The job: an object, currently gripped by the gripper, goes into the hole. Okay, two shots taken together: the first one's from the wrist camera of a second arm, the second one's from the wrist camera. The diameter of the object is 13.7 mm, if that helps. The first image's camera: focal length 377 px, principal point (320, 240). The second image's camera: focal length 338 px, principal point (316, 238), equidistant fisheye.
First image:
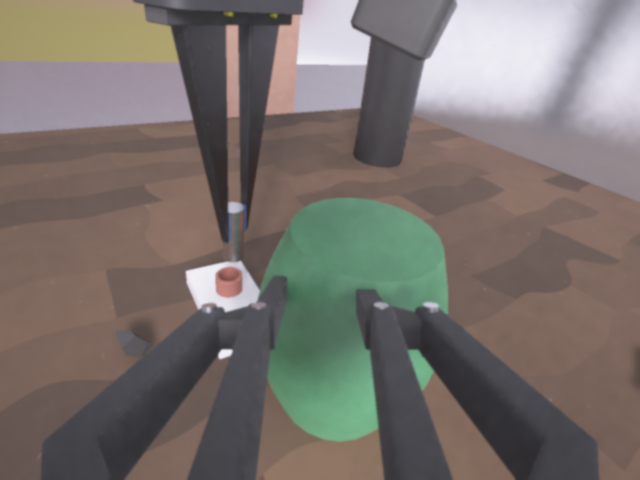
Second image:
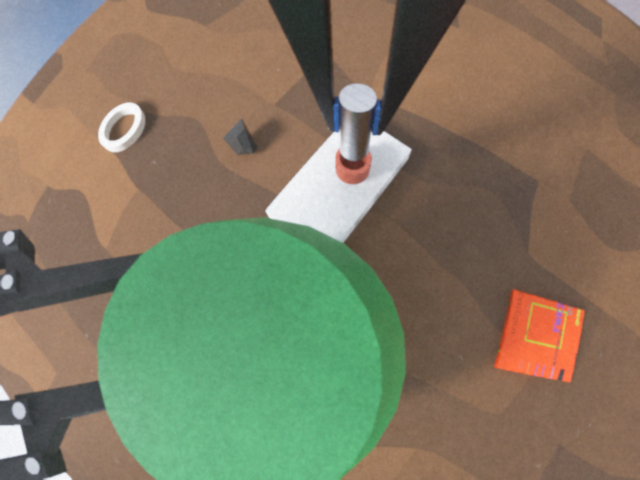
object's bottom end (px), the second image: (354, 147)
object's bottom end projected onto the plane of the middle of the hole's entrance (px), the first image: (233, 276)
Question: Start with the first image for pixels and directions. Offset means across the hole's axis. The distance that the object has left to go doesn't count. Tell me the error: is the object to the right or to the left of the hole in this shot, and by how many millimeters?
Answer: To the right, 3.4 millimeters
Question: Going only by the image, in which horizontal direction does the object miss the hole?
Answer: Rightward
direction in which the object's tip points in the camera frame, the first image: [-0.11, 0.83, 0.54]
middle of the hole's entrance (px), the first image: (228, 274)
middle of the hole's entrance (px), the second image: (353, 157)
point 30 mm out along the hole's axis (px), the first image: (227, 239)
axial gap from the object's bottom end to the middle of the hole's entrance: 17.4 mm
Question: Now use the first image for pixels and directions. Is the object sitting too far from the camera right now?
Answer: No
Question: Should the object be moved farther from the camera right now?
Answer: Yes
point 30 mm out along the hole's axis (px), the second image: (355, 125)
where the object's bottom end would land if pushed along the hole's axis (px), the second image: (353, 164)
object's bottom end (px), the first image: (233, 256)
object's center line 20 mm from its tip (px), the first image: (233, 231)
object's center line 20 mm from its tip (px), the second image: (356, 124)
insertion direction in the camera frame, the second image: [0.07, 0.26, 0.96]
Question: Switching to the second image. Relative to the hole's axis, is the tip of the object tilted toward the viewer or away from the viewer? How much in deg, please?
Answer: 0°
